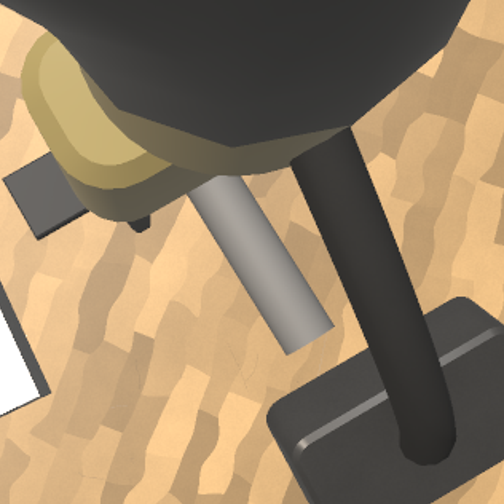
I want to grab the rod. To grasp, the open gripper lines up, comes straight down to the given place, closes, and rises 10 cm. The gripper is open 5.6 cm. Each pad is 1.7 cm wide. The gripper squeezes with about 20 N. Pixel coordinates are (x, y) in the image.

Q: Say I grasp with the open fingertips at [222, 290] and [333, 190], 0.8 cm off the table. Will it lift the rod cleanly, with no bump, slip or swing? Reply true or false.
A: true
